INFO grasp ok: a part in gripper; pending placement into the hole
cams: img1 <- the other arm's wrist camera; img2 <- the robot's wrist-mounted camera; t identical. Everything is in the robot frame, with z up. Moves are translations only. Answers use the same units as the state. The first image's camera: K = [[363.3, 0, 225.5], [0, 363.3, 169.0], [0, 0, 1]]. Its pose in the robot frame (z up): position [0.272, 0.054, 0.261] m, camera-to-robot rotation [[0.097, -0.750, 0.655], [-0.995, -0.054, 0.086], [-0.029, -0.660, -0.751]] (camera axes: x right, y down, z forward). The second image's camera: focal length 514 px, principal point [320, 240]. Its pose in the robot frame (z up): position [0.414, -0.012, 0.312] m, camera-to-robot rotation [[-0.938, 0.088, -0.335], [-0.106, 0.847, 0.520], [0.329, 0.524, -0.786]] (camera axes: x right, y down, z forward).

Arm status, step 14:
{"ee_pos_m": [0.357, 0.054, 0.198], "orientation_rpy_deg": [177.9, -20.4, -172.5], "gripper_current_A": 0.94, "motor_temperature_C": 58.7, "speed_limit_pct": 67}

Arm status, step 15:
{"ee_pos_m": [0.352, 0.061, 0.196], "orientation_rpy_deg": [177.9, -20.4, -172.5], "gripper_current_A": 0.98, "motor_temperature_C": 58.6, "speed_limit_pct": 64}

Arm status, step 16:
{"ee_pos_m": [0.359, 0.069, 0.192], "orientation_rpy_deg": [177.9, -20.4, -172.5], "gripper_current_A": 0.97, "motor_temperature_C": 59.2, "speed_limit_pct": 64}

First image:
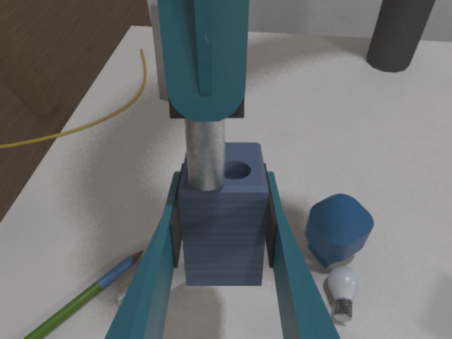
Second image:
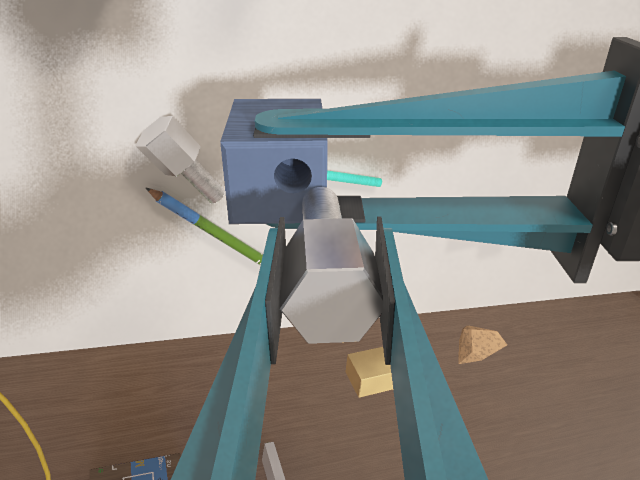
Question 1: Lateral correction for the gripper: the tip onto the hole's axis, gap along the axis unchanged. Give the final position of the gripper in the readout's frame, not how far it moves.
[0.369, 0.060, 0.189]
